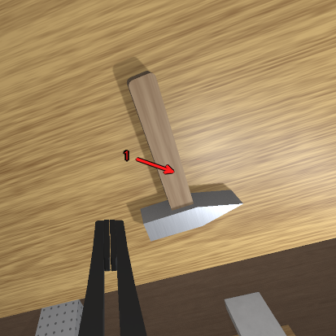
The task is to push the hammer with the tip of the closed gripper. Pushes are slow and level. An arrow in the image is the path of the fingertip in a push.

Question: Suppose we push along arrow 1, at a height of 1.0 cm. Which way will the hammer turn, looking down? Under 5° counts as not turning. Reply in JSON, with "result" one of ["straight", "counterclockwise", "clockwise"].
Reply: {"result": "clockwise"}
